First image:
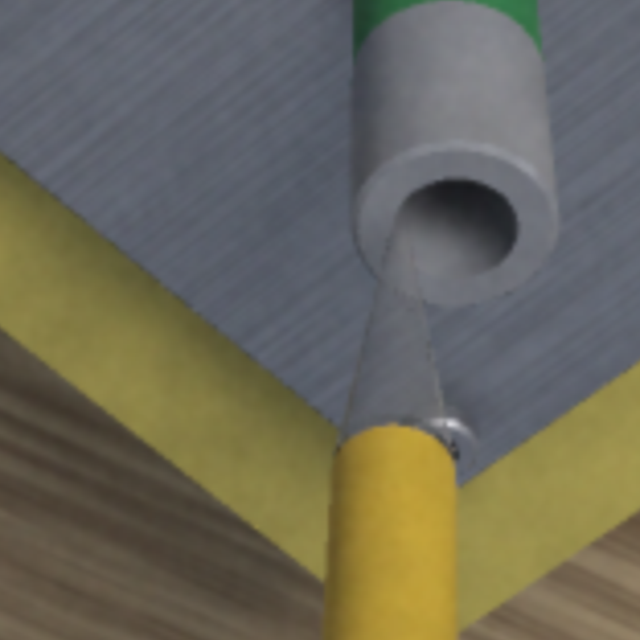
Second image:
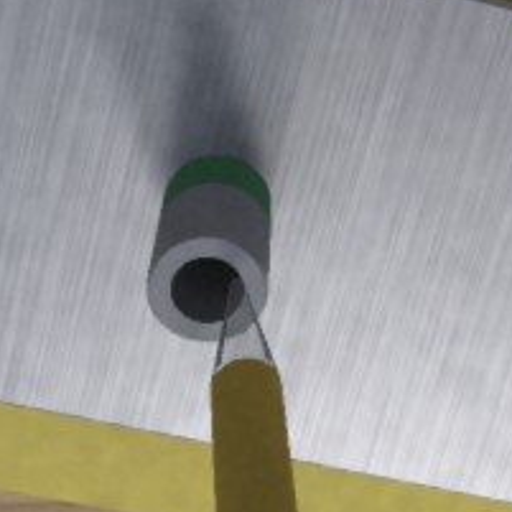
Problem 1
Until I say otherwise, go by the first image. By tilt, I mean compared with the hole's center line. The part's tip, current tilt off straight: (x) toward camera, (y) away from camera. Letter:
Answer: y
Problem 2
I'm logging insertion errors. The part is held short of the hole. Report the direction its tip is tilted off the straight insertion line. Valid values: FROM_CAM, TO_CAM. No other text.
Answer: FROM_CAM
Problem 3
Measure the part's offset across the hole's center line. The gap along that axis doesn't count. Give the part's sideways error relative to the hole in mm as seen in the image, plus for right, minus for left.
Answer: -3 mm
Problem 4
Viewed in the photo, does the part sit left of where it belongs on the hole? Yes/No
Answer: Yes
